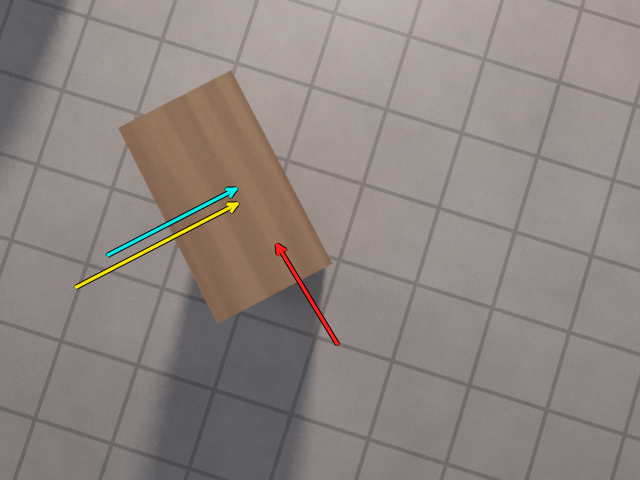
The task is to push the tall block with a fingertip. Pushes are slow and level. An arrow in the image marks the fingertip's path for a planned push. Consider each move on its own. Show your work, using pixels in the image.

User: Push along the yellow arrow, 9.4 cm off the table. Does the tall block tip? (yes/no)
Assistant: Center of mass: [253, 216]
Path: [76, 287] to [236, 204]
The push is 9.4 cm up, and the edge of the base is 1.6 cm past the center of mass.
Tipping takes table friction over about 0.2, and most tables have more.
Answer: yes

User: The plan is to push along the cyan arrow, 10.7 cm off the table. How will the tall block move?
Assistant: Center of mass: [253, 216]
Path: [108, 255] to [235, 189]
The push is 10.7 cm up, and the edge of the base is 1.6 cm past the center of mass.
Tipping takes table friction over about 0.1, and most tables have more.
Answer: It starts to tip over.
